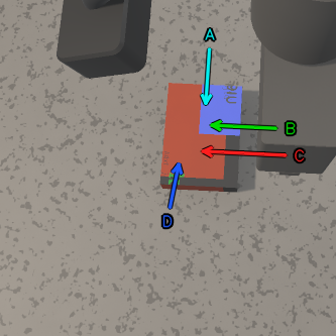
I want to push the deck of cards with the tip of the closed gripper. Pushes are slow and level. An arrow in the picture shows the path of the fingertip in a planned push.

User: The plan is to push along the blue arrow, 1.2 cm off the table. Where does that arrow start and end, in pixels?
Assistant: From (169, 207) to (178, 164)

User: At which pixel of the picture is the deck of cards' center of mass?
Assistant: (202, 137)

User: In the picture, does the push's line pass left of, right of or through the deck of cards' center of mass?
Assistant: Left of it

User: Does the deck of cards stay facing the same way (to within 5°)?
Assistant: No.
